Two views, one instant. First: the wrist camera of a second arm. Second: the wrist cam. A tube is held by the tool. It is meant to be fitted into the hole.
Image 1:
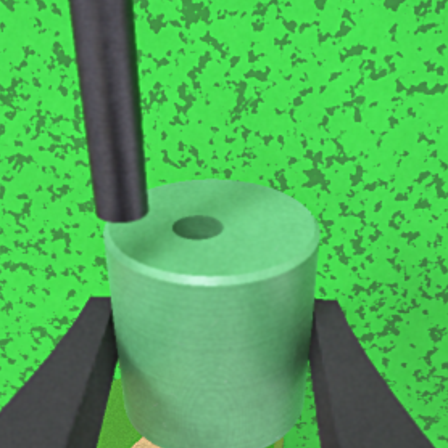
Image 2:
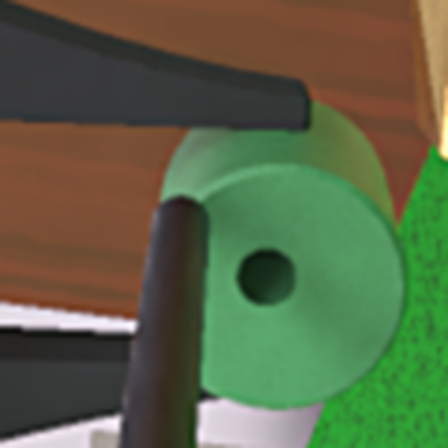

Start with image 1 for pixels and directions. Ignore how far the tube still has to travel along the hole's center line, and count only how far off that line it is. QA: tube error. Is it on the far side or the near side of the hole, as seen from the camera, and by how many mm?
Near side, 11.4 mm
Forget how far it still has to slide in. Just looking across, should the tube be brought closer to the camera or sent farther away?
farther away
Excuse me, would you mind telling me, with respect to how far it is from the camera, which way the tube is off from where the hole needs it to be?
Too near the camera
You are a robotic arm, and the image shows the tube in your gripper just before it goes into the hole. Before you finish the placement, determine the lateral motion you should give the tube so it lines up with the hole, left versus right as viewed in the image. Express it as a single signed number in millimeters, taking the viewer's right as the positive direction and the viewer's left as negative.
+12.2 mm
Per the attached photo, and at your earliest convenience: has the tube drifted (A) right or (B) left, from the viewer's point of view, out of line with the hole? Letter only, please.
B
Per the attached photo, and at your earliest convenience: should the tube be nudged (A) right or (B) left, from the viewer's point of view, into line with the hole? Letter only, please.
A
